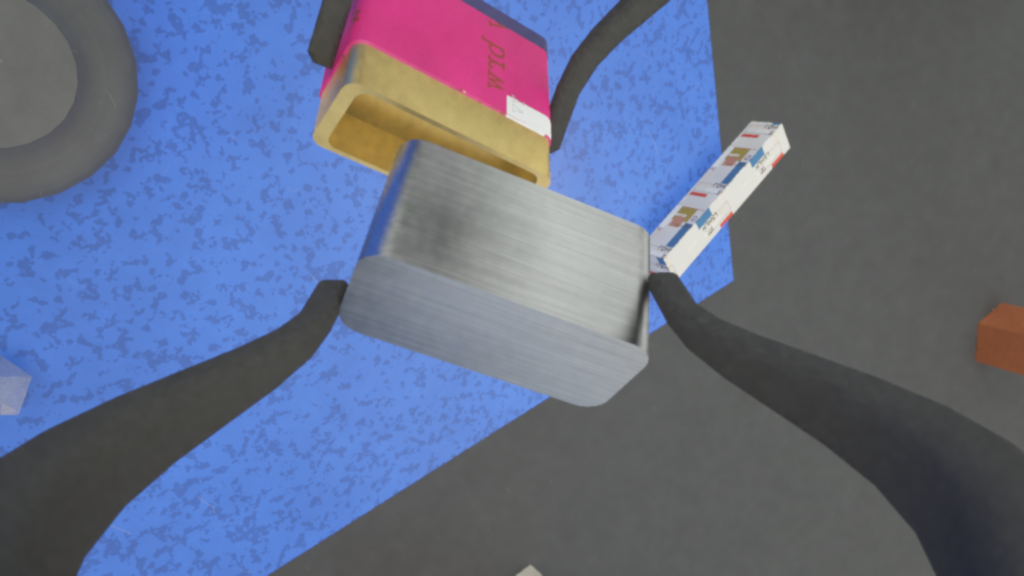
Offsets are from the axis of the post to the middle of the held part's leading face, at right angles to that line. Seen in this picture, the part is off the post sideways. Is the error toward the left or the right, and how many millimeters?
Toward the right, 19 mm
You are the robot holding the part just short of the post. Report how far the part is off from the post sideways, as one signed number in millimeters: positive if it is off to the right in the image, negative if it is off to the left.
+19 mm
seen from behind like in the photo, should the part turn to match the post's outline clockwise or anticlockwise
clockwise
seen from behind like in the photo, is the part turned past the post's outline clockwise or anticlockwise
anticlockwise
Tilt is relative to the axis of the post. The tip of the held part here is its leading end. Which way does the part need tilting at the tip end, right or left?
Left
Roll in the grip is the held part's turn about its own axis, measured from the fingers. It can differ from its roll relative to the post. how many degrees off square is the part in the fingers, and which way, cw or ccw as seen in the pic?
22° cw
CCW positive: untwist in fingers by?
+22°
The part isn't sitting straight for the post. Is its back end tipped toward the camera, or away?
Toward
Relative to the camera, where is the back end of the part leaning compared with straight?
Toward the camera
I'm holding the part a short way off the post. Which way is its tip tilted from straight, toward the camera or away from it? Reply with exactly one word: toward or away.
away
